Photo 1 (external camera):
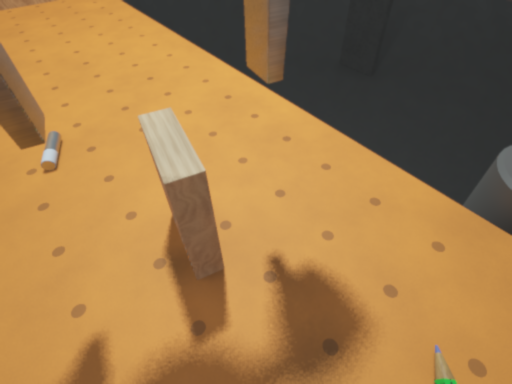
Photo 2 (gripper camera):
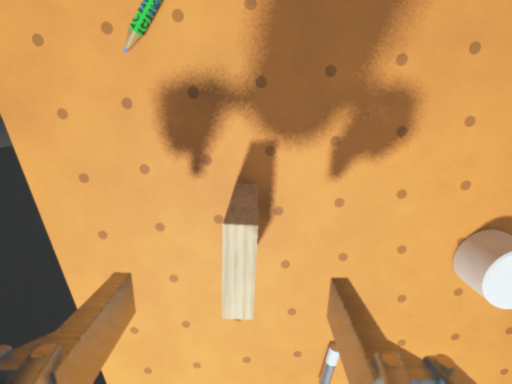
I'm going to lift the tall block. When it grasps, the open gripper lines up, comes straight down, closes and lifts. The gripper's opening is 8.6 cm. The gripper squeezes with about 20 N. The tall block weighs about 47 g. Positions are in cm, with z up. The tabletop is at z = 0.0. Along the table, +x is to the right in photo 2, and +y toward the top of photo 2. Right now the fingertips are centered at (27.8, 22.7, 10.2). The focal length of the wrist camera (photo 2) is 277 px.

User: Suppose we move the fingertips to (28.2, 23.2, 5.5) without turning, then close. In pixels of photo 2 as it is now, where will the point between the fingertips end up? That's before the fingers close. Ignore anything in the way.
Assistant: (246, 236)

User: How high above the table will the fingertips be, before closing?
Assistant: 5.5 cm

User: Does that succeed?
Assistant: Yes
